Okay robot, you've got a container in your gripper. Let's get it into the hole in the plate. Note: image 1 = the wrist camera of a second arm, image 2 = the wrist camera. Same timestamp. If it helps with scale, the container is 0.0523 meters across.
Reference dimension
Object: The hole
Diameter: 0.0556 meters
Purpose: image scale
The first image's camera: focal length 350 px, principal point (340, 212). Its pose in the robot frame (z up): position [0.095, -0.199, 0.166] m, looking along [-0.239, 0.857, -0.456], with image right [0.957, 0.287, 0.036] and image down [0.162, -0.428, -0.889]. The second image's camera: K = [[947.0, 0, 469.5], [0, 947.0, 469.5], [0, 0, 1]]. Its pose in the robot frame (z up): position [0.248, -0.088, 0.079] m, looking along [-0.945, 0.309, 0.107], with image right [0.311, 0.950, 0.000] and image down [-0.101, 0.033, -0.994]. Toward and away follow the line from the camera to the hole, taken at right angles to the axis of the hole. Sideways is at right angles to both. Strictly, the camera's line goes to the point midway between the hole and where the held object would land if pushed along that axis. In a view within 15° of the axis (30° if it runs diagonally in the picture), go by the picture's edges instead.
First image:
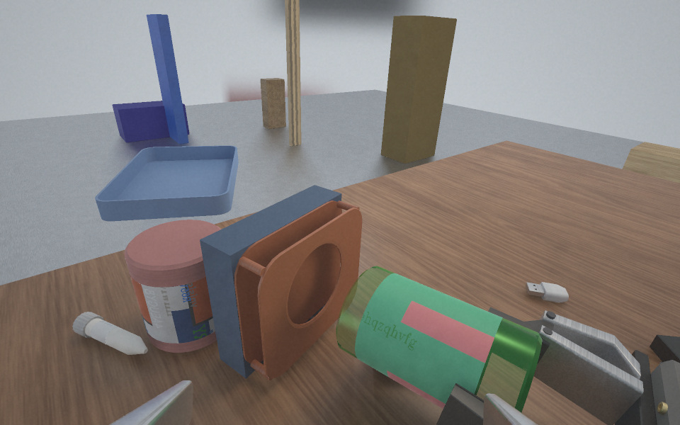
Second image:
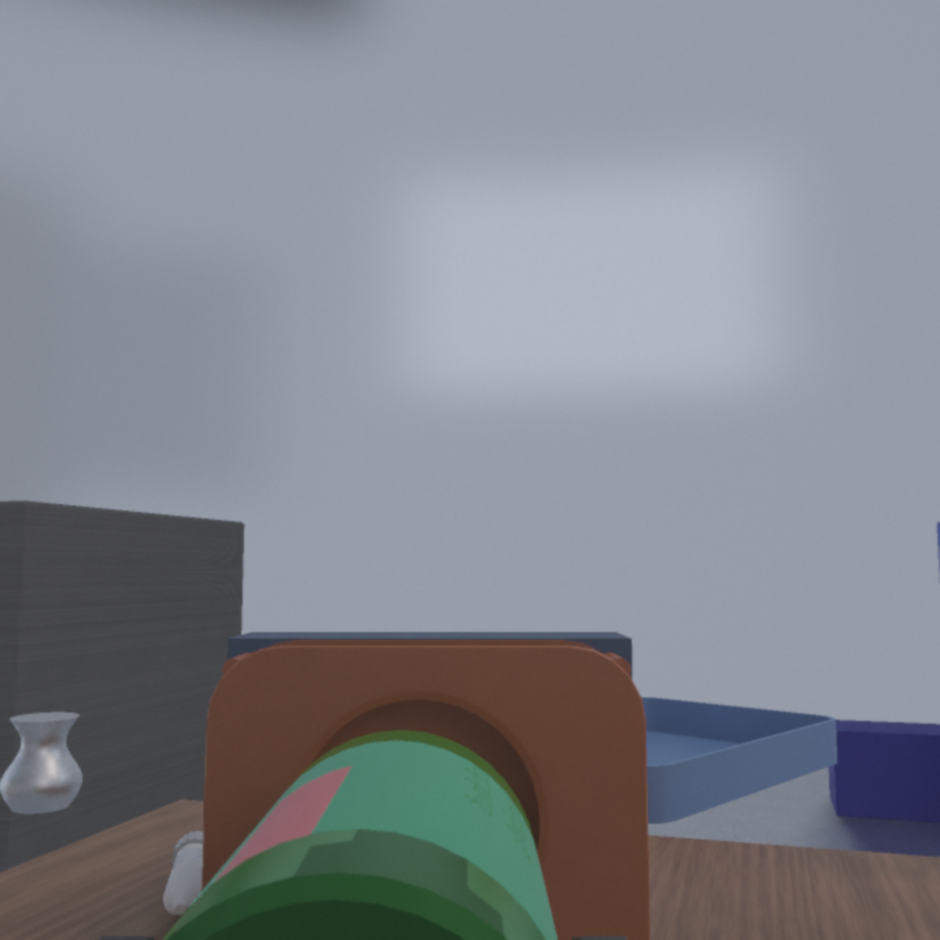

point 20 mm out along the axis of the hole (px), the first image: (343, 297)
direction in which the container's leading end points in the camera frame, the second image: [0.00, 0.11, 0.99]
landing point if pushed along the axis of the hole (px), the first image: (316, 284)
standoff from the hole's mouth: 32.5 mm
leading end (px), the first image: (359, 306)
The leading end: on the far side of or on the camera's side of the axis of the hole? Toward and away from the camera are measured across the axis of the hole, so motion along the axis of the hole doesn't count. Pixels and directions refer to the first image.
camera's side
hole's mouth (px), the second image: (417, 825)
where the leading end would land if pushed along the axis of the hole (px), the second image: (410, 823)
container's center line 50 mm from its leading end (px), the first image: (440, 346)
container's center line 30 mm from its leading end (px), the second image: (386, 926)
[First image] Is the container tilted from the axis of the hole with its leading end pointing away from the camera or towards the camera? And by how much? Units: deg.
0°
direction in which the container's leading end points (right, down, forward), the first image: [-0.82, -0.29, 0.49]
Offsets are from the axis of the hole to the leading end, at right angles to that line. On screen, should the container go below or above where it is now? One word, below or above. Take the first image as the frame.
above
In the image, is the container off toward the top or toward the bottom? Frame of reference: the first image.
Bottom
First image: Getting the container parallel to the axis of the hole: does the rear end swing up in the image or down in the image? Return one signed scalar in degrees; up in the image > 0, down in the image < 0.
0
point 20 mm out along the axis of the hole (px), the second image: (412, 851)
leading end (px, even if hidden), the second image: (400, 867)
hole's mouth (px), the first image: (317, 284)
